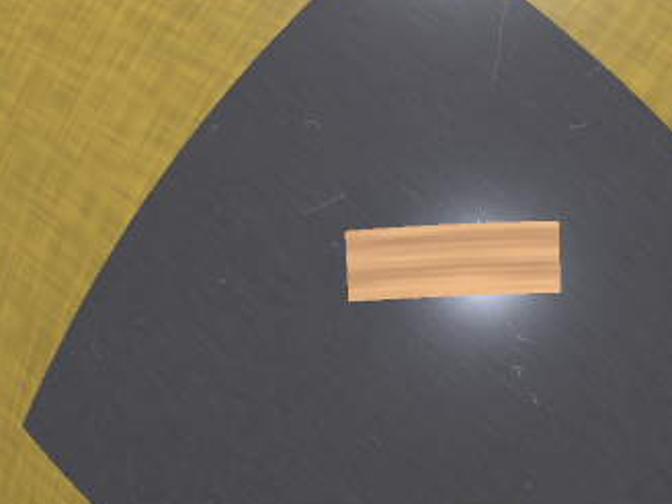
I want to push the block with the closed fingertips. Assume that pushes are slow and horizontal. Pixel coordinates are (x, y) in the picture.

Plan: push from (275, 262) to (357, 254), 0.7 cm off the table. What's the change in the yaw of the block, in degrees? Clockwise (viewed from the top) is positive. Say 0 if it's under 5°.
0
